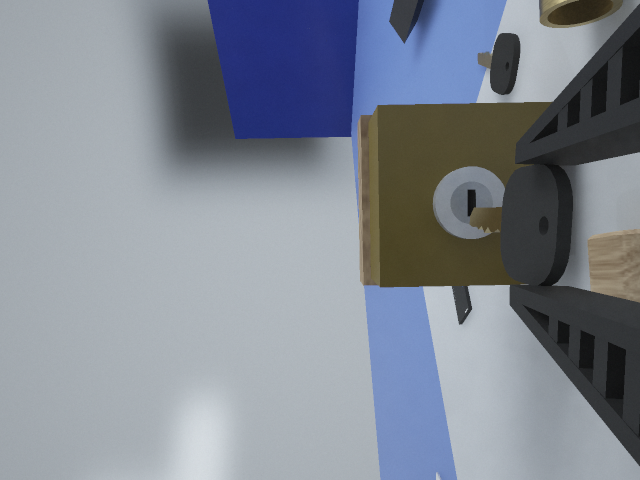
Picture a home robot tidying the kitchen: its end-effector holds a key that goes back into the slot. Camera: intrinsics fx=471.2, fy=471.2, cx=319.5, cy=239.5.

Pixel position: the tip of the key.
[472, 220]
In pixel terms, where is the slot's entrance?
[471, 202]
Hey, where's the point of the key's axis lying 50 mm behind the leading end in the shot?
[564, 226]
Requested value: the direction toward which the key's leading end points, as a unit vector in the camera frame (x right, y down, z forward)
[-0.04, -0.06, 1.00]
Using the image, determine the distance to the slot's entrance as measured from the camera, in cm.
16.3 cm
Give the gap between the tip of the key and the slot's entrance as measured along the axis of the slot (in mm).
12 mm
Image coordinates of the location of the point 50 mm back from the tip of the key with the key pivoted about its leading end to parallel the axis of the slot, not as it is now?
[556, 219]
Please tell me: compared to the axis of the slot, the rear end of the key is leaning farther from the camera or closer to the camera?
Farther
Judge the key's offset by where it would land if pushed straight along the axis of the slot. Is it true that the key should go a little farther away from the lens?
Yes
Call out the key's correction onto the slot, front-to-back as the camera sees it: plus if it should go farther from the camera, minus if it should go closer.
+4 mm
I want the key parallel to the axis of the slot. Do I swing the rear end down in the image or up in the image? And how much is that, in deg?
Up, 1.8°
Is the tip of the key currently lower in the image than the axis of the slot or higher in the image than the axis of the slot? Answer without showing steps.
Lower
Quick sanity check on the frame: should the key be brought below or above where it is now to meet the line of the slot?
Above
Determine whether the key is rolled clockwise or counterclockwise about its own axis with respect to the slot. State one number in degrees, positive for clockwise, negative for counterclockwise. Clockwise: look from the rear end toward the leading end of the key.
2.7
